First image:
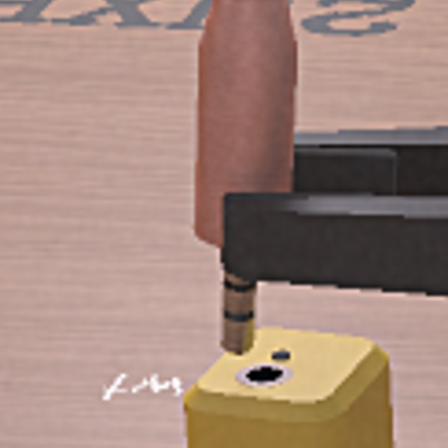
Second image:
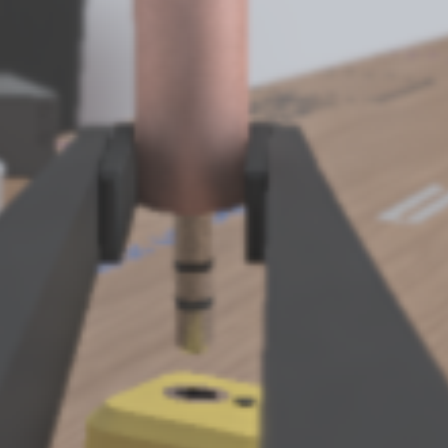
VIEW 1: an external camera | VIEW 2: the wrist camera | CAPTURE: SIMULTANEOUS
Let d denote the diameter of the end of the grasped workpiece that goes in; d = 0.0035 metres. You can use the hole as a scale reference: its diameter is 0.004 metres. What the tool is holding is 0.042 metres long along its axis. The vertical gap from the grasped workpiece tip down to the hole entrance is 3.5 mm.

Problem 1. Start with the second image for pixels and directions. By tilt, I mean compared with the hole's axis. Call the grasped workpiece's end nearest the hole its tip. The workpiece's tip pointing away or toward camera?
away
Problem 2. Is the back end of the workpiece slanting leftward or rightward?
It slants leftward.
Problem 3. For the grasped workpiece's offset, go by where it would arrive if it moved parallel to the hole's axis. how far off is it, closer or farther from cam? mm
farther, 2.7 mm
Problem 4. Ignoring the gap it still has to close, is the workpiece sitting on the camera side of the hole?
No
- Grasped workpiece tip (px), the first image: (237, 349)
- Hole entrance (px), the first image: (264, 375)
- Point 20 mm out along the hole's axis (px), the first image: (252, 200)
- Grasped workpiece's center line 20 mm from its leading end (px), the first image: (243, 178)
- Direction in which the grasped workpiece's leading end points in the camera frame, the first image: [-0.11, 0.88, 0.46]
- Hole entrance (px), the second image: (196, 394)
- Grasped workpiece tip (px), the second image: (194, 349)
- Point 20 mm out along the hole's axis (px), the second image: (211, 174)
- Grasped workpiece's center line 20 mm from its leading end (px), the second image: (191, 135)
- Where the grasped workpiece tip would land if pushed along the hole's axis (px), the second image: (191, 386)
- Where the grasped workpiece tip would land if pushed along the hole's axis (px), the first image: (239, 379)
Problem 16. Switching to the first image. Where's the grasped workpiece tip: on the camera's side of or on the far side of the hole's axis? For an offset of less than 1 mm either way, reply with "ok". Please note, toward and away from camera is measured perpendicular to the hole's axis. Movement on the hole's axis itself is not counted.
ok
